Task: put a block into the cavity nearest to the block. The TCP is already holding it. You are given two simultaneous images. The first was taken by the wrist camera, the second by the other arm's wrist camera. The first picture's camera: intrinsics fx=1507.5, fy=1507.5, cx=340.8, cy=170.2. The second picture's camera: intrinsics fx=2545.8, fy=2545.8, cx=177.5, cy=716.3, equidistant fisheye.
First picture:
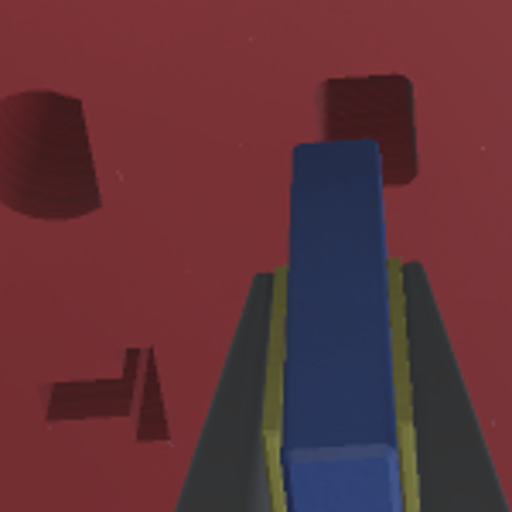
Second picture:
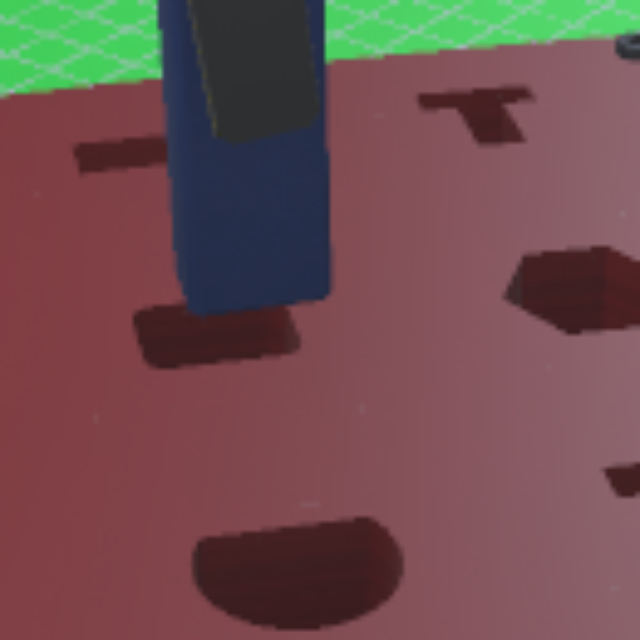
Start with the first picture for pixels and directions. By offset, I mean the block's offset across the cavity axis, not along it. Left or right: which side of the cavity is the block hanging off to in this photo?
left

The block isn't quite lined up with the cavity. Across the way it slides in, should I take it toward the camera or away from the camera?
toward

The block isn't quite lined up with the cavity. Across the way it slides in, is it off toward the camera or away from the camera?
away

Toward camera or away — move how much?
3.7 mm toward the camera.
